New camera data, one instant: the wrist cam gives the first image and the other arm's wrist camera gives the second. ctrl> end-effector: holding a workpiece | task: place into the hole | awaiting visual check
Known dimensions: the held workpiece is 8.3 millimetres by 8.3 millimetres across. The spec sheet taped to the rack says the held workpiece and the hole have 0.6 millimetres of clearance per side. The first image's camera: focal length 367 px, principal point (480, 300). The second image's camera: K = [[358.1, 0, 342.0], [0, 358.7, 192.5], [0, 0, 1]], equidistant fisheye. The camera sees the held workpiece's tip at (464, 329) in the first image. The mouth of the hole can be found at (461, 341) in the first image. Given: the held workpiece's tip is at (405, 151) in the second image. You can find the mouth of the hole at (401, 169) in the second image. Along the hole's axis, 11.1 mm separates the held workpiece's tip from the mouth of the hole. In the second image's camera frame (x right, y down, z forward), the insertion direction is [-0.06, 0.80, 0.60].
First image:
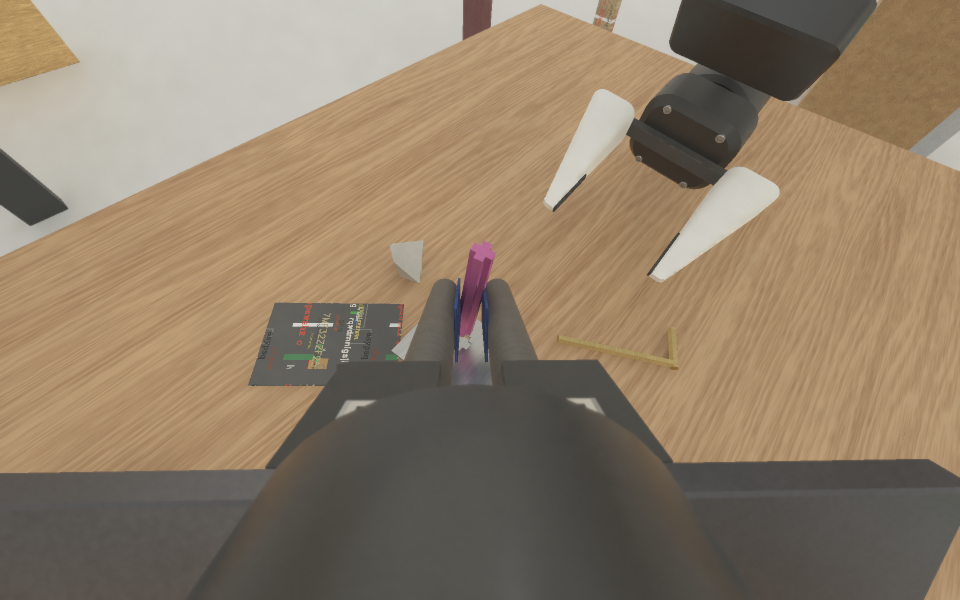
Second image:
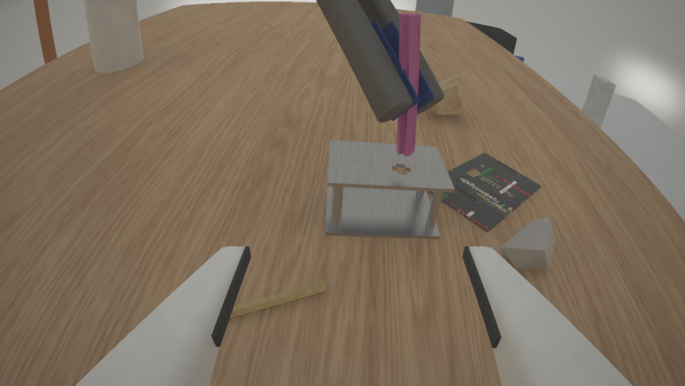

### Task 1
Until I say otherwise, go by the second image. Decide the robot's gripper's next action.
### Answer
Tilt the workpiece's back end 6 deg right, pivoting on its tip. Turn it 12 deg clockwise, as seen from its back end. Shift the workpiece 1 mm away from the camera. Then push it straight in.
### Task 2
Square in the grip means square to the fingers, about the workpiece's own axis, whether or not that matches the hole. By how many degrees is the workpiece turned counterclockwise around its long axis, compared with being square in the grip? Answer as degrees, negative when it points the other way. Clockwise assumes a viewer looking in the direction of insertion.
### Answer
-27
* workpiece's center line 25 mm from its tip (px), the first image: (469, 306)
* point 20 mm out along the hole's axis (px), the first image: (462, 322)
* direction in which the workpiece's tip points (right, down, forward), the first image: [-0.13, 0.47, 0.87]
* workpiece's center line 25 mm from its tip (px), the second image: (407, 104)
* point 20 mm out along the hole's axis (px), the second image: (407, 134)
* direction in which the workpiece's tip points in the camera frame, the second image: [0.05, 0.80, 0.60]
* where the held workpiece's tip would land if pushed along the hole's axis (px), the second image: (402, 170)
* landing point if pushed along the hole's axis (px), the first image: (463, 339)
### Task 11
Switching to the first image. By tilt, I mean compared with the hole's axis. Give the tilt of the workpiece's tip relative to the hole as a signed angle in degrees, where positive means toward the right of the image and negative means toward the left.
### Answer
-5°
